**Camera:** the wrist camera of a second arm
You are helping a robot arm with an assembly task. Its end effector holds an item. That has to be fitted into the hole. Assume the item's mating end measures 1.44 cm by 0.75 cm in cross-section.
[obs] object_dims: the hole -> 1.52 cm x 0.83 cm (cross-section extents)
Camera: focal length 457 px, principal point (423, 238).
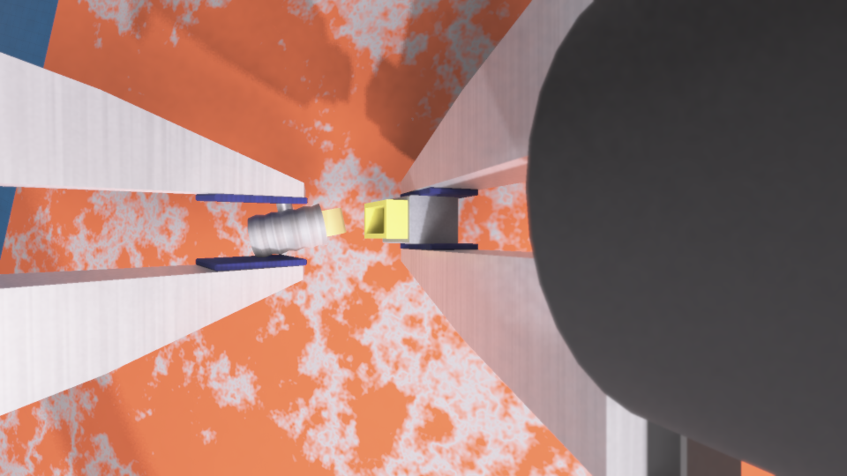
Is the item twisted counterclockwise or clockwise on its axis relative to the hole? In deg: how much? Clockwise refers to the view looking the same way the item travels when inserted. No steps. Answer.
1° counterclockwise

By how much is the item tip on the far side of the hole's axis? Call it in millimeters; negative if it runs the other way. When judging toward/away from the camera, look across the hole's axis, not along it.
4.0

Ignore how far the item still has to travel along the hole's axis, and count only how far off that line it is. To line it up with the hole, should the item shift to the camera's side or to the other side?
the camera's side

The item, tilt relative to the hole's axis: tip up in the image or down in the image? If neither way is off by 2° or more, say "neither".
Up

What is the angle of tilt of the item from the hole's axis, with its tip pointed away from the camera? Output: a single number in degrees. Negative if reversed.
-12

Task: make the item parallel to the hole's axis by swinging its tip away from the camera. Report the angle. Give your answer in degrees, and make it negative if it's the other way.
12
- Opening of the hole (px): (374, 220)
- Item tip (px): (341, 220)
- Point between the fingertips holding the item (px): (294, 230)
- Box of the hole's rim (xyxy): [365, 205, 384, 233]
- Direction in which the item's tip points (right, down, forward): [0.95, -0.20, 0.25]
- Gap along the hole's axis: 9.2 mm
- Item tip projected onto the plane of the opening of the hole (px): (369, 221)
